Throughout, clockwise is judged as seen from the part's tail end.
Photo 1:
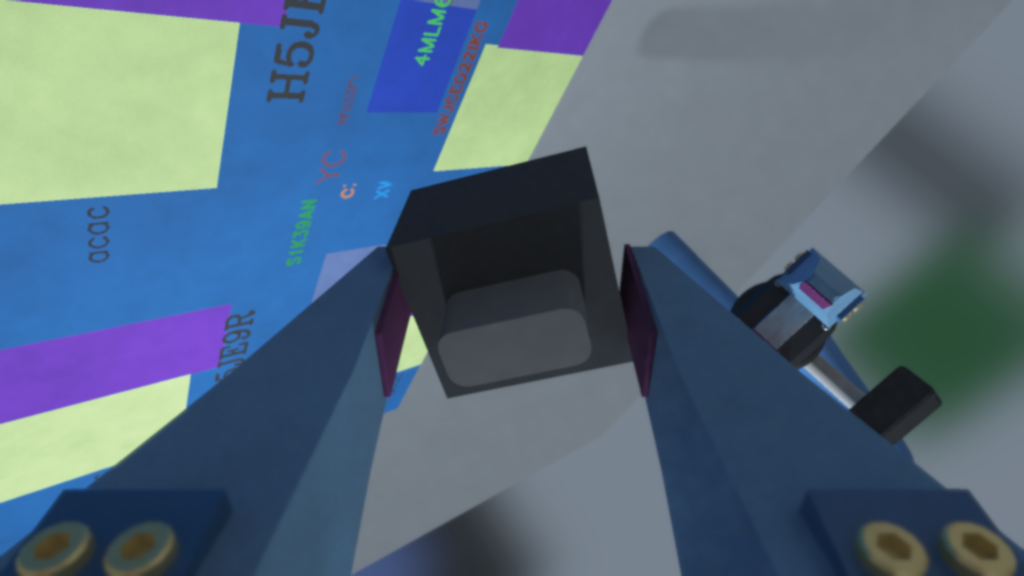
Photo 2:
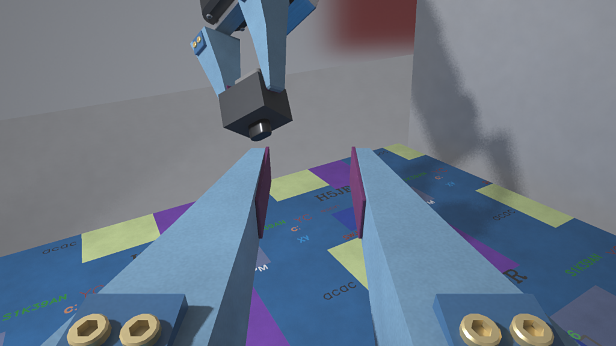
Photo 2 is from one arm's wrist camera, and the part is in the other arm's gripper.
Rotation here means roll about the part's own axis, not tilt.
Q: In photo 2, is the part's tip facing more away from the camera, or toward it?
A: Toward

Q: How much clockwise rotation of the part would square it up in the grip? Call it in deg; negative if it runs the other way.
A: 15

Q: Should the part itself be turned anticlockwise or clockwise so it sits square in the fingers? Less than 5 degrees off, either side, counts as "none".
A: Clockwise
